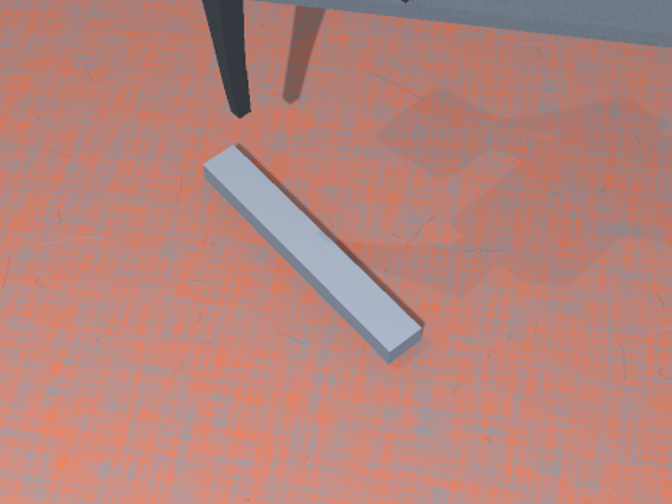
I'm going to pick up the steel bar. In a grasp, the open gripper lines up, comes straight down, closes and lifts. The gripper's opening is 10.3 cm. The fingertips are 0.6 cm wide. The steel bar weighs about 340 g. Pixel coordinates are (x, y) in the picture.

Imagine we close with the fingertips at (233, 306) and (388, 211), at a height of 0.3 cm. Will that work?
Yes
